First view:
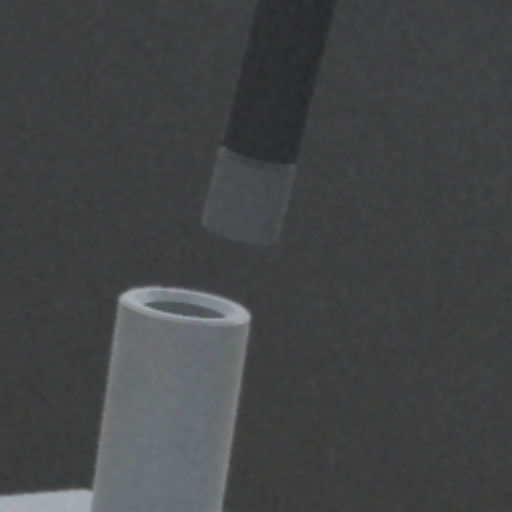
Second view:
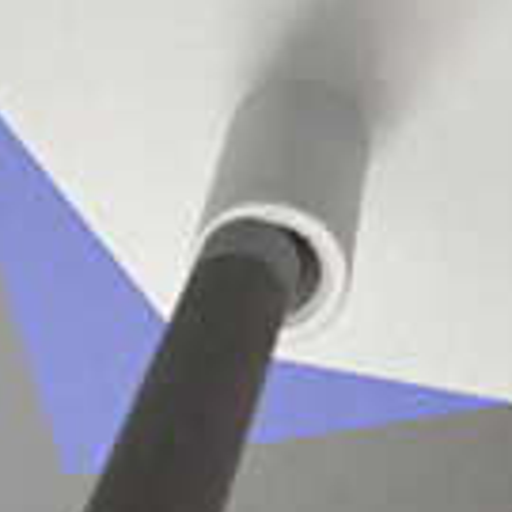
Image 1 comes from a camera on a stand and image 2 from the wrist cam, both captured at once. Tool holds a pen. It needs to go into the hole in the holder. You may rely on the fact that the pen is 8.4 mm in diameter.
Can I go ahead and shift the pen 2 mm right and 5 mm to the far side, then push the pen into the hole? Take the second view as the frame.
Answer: No. Tilt the pen's rear end 2° right and 5° to the far side, pivoting on its leading end. Then make that move, and guide it straight in.

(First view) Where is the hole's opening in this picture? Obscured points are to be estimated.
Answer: (185, 304)

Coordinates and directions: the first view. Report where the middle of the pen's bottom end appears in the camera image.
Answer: (237, 240)

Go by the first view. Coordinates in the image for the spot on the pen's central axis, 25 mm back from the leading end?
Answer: (292, 16)

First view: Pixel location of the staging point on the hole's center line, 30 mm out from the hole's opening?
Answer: (225, 32)

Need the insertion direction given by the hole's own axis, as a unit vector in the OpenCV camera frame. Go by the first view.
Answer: [-0.16, 0.94, 0.29]

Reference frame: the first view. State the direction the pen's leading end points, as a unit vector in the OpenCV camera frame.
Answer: [-0.25, 0.91, 0.33]

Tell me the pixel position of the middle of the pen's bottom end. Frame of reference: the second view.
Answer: (250, 260)

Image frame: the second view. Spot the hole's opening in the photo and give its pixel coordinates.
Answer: (268, 274)

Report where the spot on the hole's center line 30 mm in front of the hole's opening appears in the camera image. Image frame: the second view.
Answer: (230, 442)

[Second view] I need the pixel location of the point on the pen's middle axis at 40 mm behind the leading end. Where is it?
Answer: (177, 454)

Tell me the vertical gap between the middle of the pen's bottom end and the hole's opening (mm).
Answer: 9 mm

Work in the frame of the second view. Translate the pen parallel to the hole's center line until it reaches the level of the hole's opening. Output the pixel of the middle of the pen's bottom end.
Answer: (260, 218)

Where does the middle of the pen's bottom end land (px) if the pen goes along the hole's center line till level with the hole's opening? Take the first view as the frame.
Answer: (226, 316)

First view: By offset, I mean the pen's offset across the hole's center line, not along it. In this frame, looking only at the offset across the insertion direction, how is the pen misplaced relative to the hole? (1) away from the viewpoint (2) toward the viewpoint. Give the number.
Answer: 2

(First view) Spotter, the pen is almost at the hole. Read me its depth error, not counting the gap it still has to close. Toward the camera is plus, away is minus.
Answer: +3 mm

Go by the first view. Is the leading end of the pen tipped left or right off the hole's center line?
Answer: Left

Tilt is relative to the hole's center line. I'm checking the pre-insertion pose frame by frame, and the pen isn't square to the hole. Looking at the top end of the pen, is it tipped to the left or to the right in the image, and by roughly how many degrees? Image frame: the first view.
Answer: To the right, about 5°

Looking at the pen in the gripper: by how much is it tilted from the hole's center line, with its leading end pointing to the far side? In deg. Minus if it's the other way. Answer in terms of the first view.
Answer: +3

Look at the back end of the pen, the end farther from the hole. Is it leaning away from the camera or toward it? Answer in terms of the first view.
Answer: Toward it
